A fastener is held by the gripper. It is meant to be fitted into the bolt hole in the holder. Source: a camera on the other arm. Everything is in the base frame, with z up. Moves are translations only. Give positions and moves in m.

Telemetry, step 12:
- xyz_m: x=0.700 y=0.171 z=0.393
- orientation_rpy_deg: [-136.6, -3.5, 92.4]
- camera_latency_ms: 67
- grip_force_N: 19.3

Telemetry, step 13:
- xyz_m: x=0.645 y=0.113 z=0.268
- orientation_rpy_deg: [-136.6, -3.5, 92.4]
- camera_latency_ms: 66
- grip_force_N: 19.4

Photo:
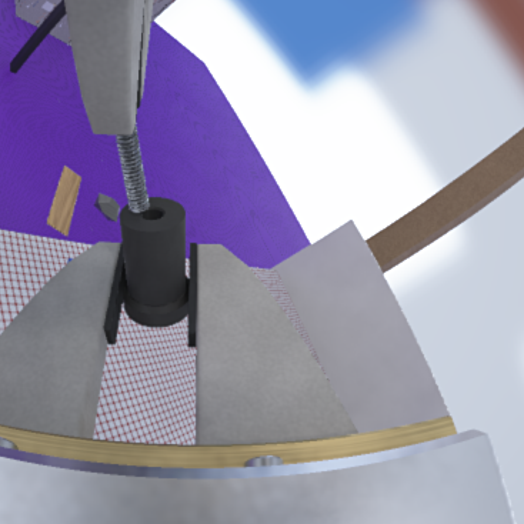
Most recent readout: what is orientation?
[-136.6, -3.5, 92.4]
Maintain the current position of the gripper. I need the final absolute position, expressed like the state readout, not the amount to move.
x=0.645 y=0.113 z=0.268
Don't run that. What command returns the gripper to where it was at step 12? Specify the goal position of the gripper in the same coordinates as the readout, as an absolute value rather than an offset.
x=0.700 y=0.171 z=0.393
